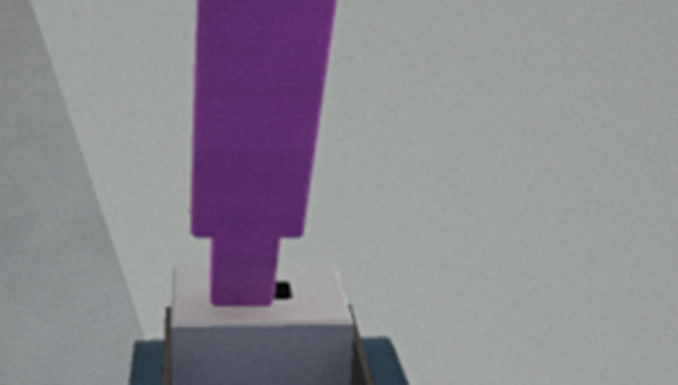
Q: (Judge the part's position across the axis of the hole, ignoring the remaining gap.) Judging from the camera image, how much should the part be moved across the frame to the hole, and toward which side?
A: 1.9 mm toward the right
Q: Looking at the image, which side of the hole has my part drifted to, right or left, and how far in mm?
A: Left, 1.9 mm
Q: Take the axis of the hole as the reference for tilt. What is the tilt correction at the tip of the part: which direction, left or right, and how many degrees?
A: Right, 3.4°
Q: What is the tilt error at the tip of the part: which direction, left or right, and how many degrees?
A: Left, 3.4°
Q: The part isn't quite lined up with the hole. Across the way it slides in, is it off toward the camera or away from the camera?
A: toward
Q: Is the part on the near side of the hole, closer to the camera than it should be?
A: Yes
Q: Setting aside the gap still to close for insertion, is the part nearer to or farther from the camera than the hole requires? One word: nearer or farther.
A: nearer
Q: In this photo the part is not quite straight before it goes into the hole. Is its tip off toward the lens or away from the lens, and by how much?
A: Away from the lens, 23.4°
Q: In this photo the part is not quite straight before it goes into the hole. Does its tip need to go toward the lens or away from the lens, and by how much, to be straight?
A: Toward the lens, 23.4°
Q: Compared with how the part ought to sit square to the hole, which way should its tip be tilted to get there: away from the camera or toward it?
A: Toward it
